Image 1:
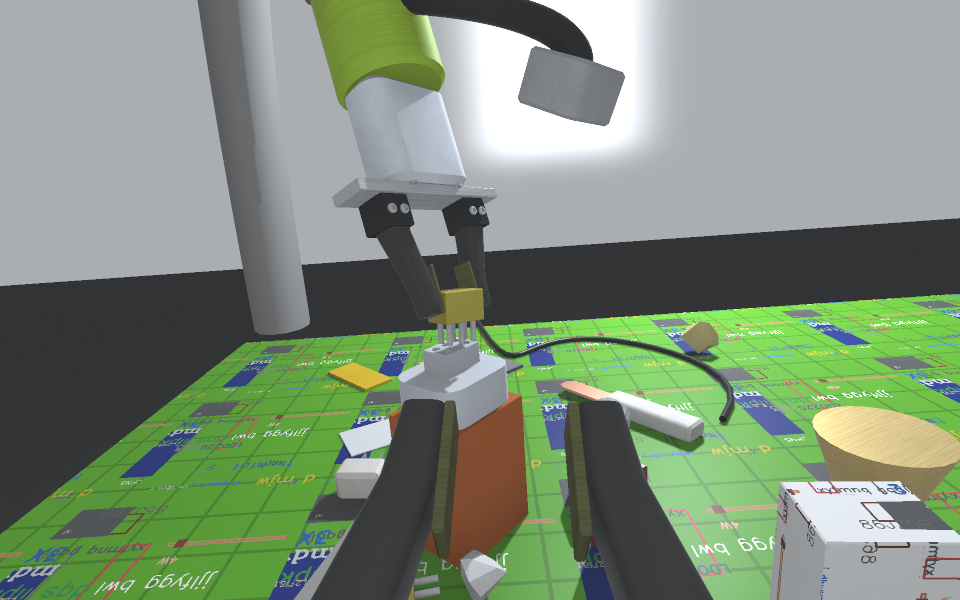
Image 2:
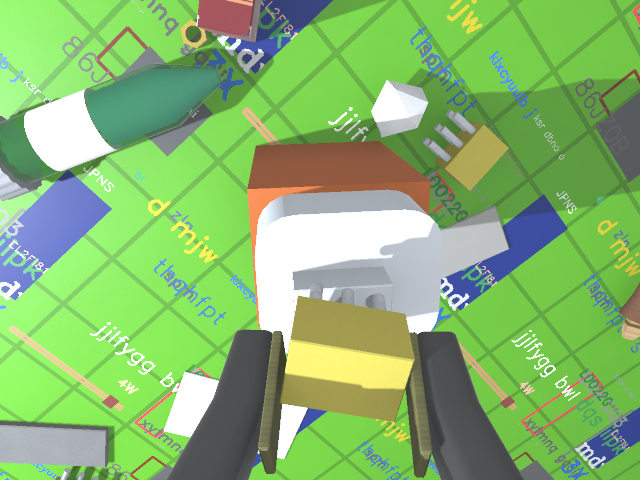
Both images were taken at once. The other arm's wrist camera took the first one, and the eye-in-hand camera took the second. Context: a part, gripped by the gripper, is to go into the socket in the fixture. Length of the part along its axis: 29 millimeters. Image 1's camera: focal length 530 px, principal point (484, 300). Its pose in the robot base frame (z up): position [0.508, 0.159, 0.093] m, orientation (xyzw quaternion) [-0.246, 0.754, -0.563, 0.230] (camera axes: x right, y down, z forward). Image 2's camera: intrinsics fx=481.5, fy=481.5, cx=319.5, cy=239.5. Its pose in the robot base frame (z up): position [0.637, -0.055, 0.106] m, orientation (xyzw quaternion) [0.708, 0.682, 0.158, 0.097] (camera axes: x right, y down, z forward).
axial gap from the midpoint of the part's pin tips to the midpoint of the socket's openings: 2.9 mm
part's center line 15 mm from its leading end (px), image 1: (456, 315)
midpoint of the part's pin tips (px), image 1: (457, 342)
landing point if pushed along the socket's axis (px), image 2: (343, 300)
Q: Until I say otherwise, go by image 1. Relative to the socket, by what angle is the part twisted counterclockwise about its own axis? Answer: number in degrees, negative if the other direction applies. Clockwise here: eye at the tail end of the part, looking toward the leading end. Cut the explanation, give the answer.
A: -11
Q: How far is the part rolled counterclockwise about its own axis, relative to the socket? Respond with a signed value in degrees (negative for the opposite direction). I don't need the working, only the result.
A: -11
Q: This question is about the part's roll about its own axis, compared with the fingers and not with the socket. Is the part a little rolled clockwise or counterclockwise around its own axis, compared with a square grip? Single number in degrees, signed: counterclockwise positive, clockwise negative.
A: -11
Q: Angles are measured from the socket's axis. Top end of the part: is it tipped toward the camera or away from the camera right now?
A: away
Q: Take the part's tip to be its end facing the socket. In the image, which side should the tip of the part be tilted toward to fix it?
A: Right
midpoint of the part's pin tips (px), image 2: (344, 306)
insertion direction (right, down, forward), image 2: [-0.09, -0.35, 0.93]
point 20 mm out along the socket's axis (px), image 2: (356, 362)
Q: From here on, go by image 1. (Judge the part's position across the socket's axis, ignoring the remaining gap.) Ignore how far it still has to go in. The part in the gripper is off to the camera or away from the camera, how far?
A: To the camera, 3.4 mm.
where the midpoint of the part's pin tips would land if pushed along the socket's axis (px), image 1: (458, 347)
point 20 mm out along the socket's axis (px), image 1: (447, 311)
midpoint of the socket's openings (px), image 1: (450, 345)
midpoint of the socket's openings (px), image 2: (344, 318)
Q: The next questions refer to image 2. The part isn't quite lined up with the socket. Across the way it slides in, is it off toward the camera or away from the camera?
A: toward
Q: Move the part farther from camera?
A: Yes
